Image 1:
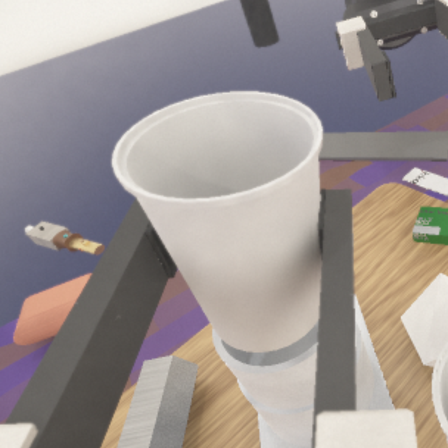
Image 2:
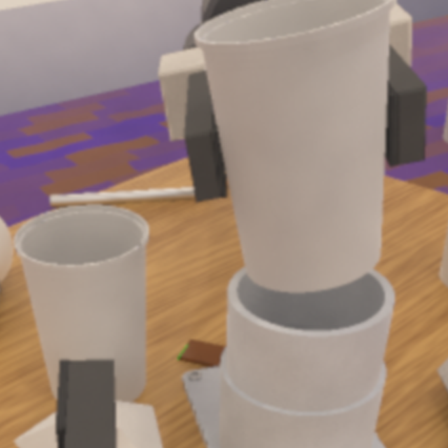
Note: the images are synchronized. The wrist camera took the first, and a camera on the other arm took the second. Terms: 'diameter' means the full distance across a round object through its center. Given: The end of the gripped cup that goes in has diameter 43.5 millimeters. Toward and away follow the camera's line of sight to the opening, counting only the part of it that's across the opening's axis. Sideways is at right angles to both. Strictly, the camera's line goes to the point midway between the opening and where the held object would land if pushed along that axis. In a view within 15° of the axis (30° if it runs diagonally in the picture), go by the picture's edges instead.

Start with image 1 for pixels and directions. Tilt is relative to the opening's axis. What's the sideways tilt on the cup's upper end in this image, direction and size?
Right, 8°

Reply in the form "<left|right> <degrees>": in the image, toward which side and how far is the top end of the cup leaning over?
right 8

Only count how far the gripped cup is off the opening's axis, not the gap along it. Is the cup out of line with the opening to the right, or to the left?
left

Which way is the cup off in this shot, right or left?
It's off to the left.

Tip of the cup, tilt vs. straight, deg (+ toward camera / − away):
-6°

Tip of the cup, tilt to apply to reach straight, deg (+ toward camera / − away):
6°

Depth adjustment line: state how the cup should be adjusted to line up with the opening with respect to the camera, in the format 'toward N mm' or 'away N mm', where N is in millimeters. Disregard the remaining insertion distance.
away 2.7 mm

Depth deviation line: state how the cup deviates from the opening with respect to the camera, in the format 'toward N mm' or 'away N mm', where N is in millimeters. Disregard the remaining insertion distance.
toward 2.7 mm
